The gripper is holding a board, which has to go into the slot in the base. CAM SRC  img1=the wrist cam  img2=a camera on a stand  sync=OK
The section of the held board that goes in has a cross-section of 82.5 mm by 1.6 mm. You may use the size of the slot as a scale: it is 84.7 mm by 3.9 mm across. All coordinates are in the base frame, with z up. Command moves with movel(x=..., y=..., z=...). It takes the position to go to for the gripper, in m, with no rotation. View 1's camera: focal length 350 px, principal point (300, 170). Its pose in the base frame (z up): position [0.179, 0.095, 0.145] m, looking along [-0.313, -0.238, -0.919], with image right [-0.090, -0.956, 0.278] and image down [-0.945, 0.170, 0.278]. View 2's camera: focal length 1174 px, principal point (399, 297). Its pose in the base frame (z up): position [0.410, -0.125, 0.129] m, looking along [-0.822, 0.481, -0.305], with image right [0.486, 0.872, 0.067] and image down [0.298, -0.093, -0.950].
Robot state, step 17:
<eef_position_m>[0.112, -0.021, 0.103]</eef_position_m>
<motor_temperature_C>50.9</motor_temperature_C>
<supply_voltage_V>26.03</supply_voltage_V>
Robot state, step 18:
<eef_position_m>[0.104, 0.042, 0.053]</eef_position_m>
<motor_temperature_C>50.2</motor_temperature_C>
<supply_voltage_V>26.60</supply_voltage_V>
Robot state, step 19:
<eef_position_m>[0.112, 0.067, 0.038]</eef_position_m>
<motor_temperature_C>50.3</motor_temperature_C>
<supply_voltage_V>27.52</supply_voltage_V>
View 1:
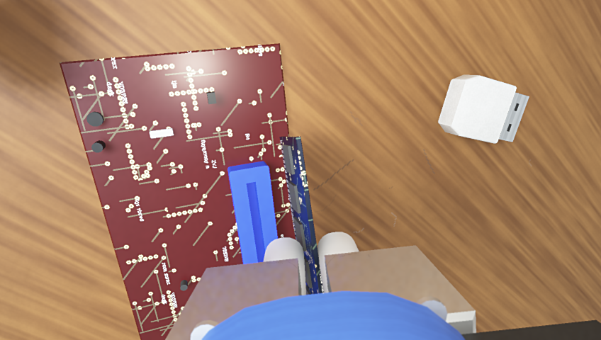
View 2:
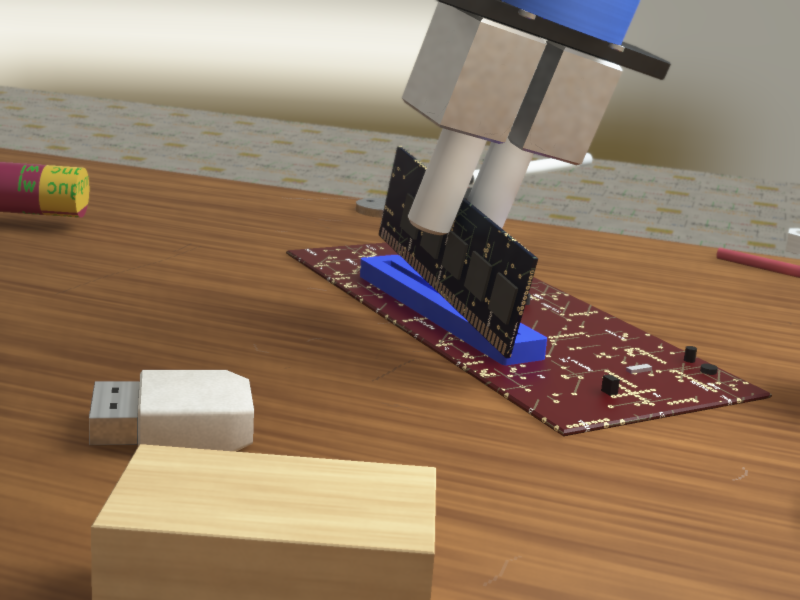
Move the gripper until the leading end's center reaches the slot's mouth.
movel(x=0.093, y=0.082, z=0.030)
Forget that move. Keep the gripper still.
movel(x=0.112, y=0.067, z=0.038)
